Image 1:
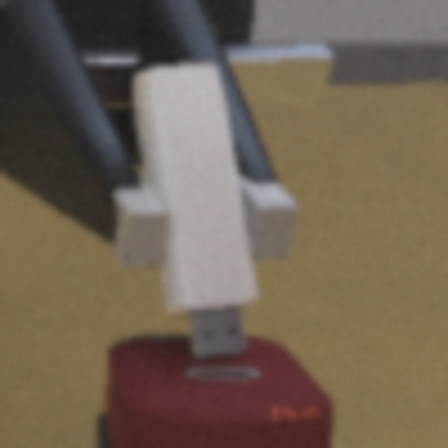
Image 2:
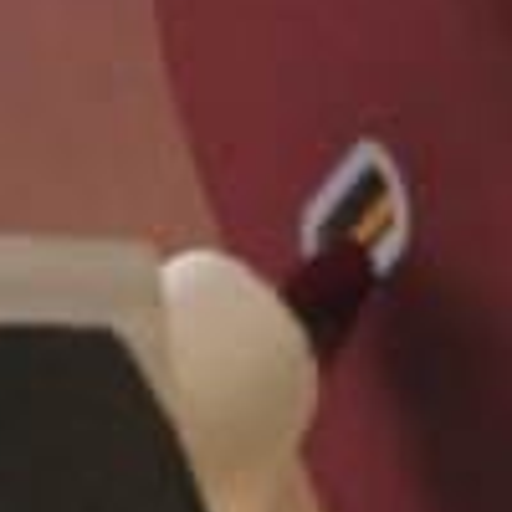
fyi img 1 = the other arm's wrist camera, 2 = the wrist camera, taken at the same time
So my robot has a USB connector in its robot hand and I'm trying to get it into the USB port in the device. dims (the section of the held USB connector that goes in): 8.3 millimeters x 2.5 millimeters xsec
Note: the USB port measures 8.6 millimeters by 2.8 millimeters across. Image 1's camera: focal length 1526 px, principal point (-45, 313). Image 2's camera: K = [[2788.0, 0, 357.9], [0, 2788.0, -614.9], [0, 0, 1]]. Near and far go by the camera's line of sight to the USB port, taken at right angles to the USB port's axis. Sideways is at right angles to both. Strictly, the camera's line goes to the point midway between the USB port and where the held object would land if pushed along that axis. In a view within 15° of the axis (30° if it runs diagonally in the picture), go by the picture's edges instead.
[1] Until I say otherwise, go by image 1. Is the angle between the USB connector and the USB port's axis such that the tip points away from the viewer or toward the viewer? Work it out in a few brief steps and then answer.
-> If it were straight, the USB connector would be seen about 76° from end-on
It's seen about 94° from end-on
Its rear end leans 94 - 76 = 18° away from the viewer, so its tip points toward the viewer
=> Toward
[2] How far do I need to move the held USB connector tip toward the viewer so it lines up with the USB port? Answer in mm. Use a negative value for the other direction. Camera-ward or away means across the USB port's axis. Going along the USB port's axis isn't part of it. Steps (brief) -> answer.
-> Image 1: tip at (220, 355), USB port at (223, 373)
Image 2: tip at (336, 301), USB port at (354, 227)
Let g be the gap along the axis, d the offset away from image 1's camera, and s the offset to the right in image 1
s ≈ -0.4 mm
In image 1 it looks 2.7 mm out along the axis: 0.97 g + 0.25 d = 2.7
In image 2 it looks 2.7 mm across the axis (down is positive): 0.99 d + 0.13 s = 2.7
Solving: g = 2.1 mm, d = 2.8 mm
=> +2.8
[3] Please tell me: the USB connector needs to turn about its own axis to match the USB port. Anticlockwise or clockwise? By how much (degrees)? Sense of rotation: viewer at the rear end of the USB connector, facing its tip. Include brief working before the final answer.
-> Across its tip, its midline runs from (195, 358) to (246, 352)
Matched to the USB port, that would run from (193, 359) to (247, 351)
So it's rolled about 13° anticlockwise
=> Clockwise, 13°
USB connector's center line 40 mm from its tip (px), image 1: (178, 98)
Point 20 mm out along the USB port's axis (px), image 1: (227, 240)
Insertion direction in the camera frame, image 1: [0.01, 0.98, 0.22]
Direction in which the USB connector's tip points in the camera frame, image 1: [0.14, 0.98, -0.13]
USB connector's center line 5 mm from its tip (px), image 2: (257, 361)
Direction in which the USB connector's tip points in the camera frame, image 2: [0.64, -0.25, 0.73]
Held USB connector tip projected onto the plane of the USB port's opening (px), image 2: (378, 290)
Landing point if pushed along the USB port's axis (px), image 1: (220, 368)
